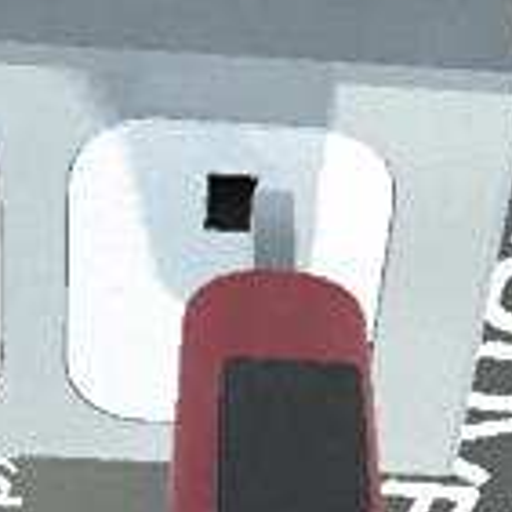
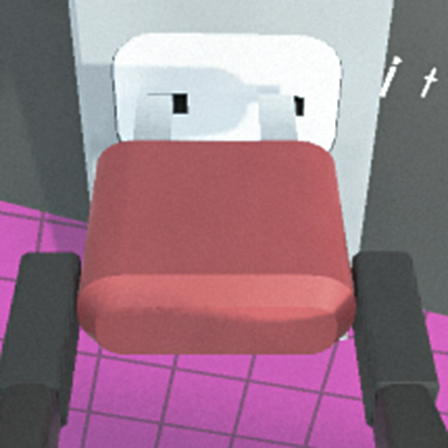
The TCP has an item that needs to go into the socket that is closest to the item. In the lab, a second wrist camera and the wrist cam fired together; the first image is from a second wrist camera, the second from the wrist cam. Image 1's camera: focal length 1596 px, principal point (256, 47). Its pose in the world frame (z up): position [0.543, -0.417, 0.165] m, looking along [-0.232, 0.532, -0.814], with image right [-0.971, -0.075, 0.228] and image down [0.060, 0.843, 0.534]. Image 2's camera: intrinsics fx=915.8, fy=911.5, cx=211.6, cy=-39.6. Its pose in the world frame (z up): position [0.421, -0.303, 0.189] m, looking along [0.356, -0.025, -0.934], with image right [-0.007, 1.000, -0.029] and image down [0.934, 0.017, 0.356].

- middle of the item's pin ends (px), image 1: (262, 292)
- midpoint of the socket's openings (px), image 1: (224, 284)
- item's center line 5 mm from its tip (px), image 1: (263, 325)
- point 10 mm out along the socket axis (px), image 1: (222, 349)
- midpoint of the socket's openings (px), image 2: (226, 104)
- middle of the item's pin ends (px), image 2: (215, 100)
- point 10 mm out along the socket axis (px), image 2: (225, 143)
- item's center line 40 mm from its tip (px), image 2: (216, 286)
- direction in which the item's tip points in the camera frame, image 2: [0.00, -0.56, 0.83]
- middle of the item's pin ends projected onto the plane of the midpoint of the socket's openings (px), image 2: (215, 88)
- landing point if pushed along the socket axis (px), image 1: (262, 272)
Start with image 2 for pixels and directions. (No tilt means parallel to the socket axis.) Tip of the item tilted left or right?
Left
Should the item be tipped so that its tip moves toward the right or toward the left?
Its tip should move toward the right.
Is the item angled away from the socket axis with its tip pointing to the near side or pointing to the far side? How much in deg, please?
0°
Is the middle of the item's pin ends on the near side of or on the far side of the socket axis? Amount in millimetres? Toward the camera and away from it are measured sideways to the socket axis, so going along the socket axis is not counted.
near side, 4.0 mm
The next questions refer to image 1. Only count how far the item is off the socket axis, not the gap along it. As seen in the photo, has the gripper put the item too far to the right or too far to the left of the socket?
It has put it too far to the right.
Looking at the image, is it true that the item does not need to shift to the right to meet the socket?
Yes
